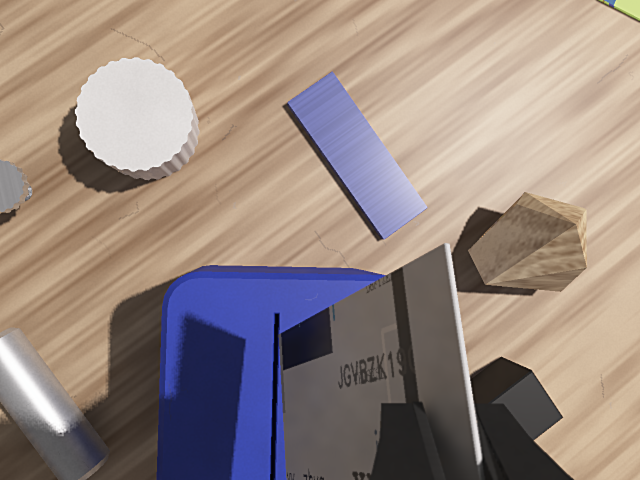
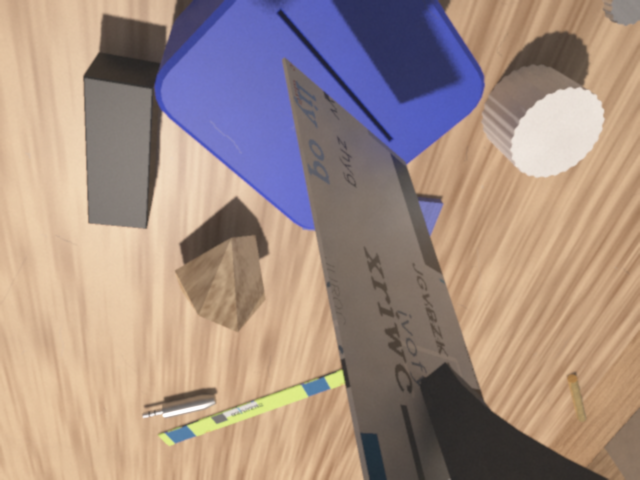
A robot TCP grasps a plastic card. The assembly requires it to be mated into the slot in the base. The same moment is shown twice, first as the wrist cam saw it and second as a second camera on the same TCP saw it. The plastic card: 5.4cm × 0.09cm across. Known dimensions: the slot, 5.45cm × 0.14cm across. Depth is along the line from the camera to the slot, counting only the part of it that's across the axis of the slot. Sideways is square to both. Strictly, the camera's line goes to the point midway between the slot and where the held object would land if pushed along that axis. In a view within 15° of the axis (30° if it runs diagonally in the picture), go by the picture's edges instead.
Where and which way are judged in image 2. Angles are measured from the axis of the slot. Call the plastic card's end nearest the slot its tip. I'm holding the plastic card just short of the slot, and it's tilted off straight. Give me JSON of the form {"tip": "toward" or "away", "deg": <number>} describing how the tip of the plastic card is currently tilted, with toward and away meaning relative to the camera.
{"tip": "toward", "deg": 20}
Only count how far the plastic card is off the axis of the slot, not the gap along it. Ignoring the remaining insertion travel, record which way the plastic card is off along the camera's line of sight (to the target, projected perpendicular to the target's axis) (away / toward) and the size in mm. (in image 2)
Toward, 2 mm
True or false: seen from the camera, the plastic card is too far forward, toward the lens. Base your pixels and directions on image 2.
True
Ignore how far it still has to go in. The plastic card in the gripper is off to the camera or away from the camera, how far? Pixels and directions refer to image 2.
To the camera, 2 mm.
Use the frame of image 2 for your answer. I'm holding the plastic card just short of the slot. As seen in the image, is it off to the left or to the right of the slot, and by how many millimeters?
To the left, 2 mm
